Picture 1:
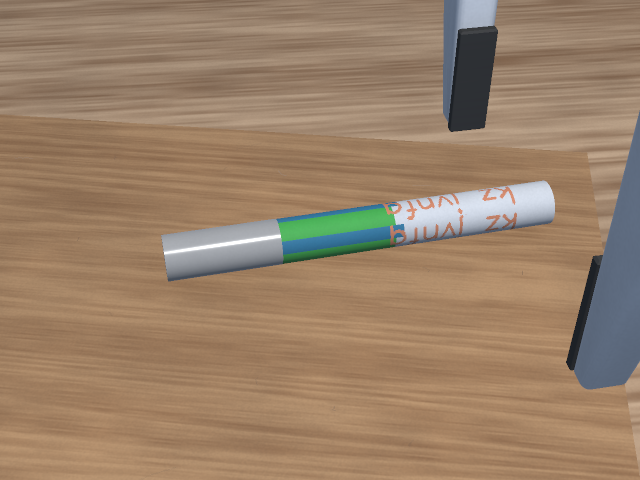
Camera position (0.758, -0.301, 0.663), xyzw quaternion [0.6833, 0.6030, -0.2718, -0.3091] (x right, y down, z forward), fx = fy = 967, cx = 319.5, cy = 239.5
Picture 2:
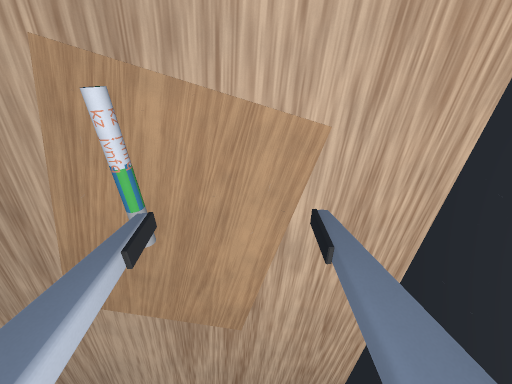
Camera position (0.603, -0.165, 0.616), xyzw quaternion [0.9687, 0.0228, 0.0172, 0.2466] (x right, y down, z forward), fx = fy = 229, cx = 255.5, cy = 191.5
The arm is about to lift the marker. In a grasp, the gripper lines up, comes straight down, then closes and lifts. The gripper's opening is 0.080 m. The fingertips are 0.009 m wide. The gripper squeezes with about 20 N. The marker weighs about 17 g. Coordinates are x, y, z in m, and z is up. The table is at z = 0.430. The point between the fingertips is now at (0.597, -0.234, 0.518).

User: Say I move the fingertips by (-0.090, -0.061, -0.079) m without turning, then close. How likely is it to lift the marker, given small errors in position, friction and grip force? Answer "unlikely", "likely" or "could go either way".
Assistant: could go either way
